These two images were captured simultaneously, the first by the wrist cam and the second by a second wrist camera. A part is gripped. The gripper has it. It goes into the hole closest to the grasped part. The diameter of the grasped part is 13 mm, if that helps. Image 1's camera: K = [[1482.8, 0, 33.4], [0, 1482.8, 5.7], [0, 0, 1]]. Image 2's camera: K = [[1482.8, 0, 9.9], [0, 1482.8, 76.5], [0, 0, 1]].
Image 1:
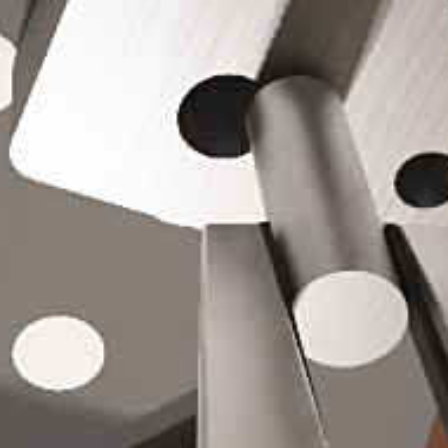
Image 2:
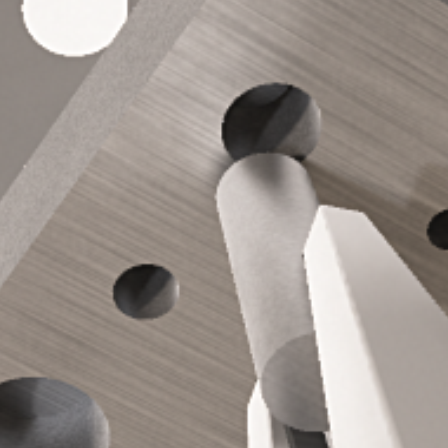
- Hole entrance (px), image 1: (226, 117)
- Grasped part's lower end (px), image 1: (295, 118)
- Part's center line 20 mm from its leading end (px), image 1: (317, 203)
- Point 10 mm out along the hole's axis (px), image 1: (235, 155)
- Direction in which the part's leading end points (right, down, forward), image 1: [0.02, -0.45, 0.89]
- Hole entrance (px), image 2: (271, 128)
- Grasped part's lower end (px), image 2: (264, 195)
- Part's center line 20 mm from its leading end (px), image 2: (288, 274)
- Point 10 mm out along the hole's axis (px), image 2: (284, 164)
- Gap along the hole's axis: 2 mm
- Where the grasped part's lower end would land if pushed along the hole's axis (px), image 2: (262, 186)
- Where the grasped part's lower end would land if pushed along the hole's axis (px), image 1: (292, 109)
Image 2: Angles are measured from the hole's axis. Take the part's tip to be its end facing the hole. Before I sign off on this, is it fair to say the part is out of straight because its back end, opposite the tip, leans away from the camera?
No
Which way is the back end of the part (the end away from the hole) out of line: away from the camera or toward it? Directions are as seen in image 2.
Toward it
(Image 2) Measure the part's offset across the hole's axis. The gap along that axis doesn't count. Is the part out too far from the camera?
Yes
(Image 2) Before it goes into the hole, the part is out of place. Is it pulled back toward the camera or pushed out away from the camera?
Pushed out
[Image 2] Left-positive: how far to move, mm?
-4 mm
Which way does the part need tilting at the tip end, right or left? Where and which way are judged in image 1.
Left
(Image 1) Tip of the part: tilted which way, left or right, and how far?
2° to the right
